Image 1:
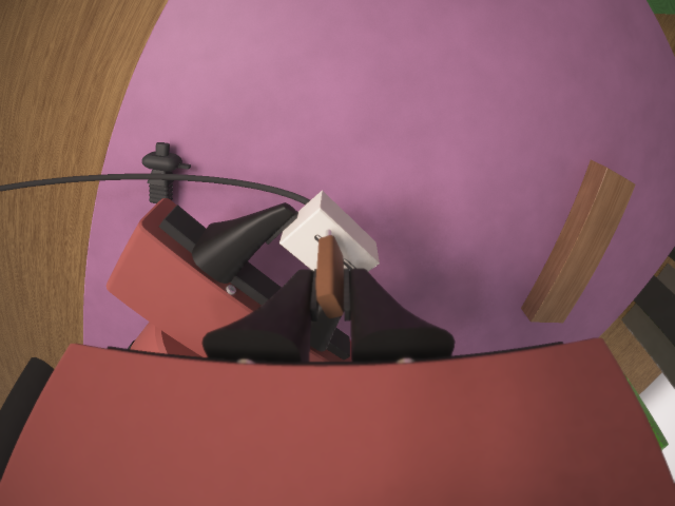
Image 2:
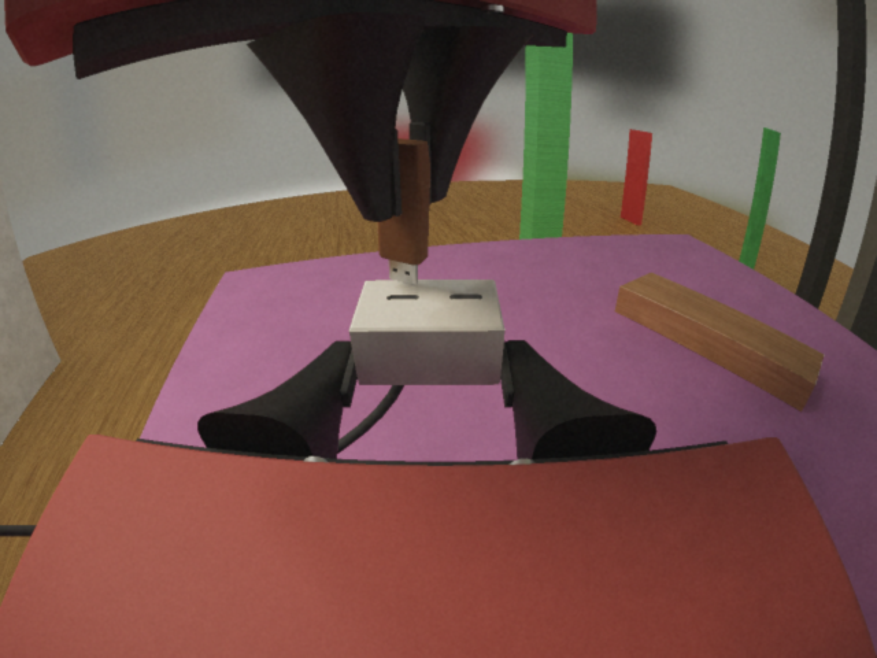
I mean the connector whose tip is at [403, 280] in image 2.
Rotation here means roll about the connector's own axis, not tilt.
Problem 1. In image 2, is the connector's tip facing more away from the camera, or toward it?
away
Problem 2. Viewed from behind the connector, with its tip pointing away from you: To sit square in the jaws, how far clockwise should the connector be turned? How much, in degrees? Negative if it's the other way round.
18
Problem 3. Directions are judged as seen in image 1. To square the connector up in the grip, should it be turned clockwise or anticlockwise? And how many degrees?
clockwise, 18 deg
